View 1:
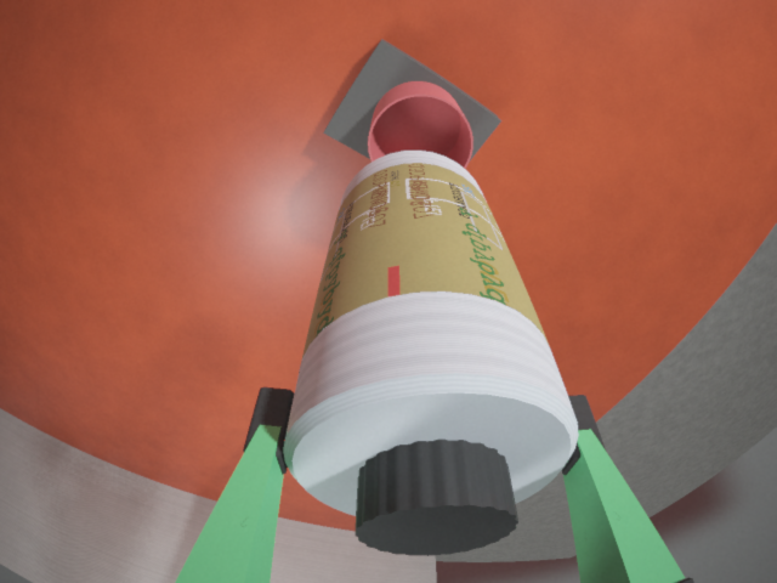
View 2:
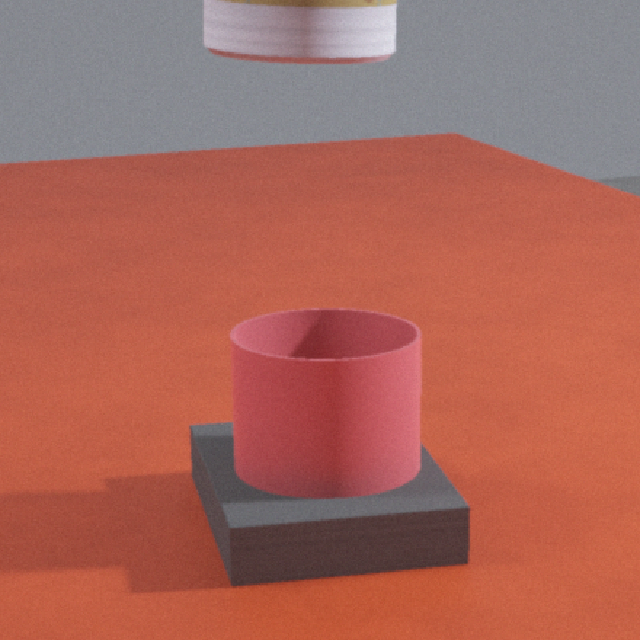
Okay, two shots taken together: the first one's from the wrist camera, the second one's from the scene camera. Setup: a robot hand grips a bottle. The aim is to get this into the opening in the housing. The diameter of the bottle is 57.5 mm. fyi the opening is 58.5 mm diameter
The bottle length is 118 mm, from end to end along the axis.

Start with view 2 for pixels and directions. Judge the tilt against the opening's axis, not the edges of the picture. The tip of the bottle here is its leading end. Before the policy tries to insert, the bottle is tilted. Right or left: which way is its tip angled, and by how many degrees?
Left, 2 degrees
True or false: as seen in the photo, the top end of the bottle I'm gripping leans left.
False
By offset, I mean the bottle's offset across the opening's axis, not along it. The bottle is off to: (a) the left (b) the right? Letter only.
a
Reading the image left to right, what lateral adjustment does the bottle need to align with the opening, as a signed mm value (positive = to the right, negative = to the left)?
+6.6 mm
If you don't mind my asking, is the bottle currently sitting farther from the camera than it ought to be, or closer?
farther
